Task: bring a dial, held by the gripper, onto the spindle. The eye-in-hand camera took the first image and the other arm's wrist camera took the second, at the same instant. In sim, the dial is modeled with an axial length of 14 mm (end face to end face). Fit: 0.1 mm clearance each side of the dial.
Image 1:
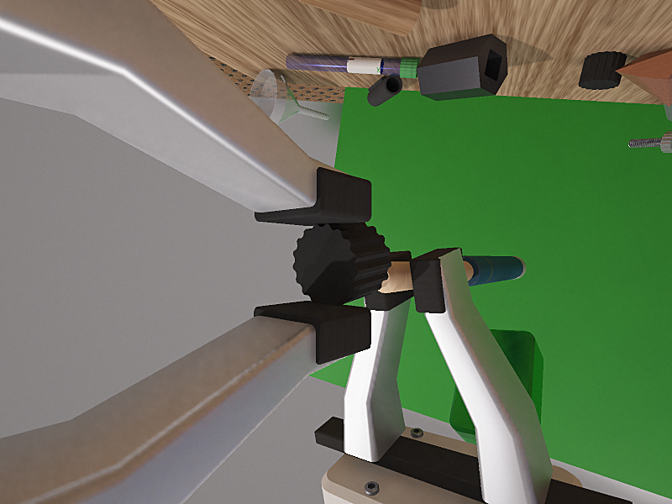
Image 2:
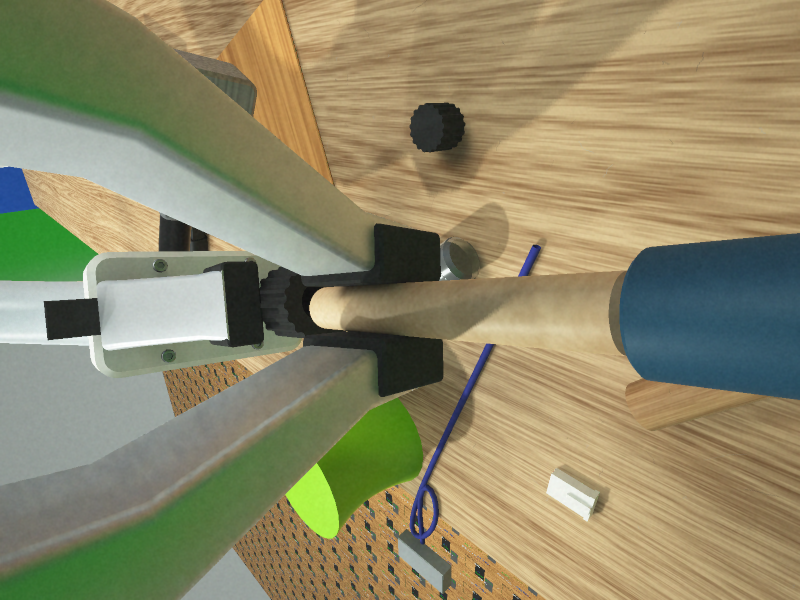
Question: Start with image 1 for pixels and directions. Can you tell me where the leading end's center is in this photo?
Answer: (358, 258)
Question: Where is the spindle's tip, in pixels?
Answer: (381, 277)
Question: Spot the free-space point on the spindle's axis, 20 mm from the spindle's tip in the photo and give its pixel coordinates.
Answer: (337, 281)
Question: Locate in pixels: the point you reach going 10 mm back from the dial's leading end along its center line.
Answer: (334, 263)
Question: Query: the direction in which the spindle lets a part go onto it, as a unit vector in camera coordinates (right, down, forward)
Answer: [0.62, 0.01, 0.78]
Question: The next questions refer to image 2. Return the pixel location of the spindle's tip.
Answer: (324, 307)
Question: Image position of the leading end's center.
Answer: (317, 301)
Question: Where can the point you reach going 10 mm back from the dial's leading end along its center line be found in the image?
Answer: (295, 301)
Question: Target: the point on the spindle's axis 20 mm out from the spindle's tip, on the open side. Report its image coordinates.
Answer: (285, 307)
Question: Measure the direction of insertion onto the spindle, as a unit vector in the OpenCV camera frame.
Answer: [0.63, -0.01, -0.78]
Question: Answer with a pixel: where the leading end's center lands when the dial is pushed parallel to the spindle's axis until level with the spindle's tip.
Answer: (345, 300)
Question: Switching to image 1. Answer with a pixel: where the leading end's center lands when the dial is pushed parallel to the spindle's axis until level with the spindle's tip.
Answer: (384, 258)
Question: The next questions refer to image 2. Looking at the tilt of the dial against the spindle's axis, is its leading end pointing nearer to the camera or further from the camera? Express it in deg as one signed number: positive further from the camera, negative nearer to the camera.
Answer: 7
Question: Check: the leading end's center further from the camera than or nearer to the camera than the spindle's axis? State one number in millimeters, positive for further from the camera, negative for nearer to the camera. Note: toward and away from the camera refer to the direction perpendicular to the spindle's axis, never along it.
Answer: 5
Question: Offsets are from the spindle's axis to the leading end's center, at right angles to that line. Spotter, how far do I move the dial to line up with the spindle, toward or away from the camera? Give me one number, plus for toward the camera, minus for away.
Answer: +5 mm
